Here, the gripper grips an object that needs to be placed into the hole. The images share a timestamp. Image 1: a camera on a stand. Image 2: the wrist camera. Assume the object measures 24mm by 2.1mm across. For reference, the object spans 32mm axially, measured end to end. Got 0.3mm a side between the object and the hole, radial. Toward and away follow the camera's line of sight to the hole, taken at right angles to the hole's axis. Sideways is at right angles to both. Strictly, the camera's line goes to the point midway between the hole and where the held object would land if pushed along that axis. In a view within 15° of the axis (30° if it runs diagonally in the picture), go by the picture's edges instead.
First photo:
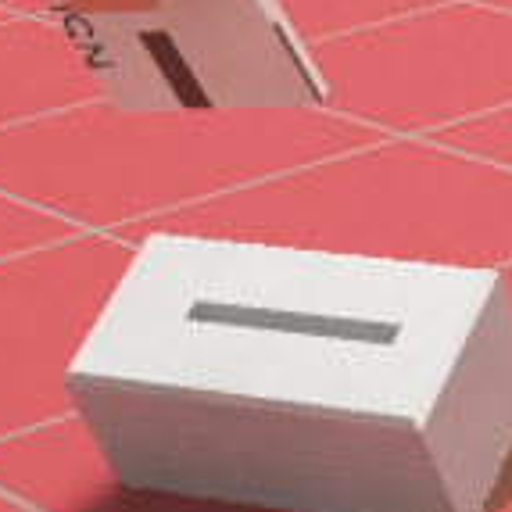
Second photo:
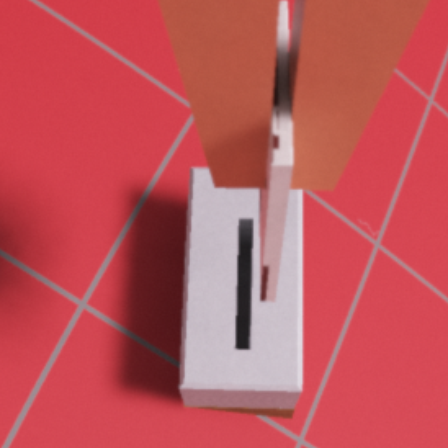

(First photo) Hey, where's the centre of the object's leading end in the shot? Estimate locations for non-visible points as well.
(222, 102)
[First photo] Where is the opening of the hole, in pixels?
(291, 322)
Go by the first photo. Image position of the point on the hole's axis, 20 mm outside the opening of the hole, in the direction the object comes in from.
(227, 187)
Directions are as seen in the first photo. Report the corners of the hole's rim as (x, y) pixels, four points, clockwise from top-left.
(195, 299), (402, 325), (392, 345), (184, 319)
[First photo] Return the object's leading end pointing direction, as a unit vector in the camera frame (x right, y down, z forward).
[0.37, 0.69, 0.62]
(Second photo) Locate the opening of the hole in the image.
(244, 282)
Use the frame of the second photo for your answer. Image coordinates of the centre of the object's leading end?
(266, 226)
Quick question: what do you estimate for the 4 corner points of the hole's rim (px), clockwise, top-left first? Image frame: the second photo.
(238, 218), (253, 218), (250, 349), (234, 349)
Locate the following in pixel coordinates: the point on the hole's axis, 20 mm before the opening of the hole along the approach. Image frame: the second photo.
(246, 239)
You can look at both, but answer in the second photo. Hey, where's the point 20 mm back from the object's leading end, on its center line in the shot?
(274, 140)
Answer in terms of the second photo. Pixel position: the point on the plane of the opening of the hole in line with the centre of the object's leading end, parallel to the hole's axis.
(259, 291)
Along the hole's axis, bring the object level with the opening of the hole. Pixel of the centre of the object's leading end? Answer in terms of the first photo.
(316, 304)
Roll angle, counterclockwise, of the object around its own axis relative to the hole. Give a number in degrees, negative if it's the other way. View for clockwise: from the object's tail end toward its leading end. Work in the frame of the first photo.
+1
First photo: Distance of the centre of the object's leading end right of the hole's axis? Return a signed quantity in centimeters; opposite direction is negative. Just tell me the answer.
+0.30
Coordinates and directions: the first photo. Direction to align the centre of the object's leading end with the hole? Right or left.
Left
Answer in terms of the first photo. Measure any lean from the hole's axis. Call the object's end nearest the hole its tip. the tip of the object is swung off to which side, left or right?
right
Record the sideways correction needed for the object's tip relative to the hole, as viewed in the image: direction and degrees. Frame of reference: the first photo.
Left, 6°
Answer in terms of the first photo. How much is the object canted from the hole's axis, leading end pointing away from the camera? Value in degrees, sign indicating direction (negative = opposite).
-5
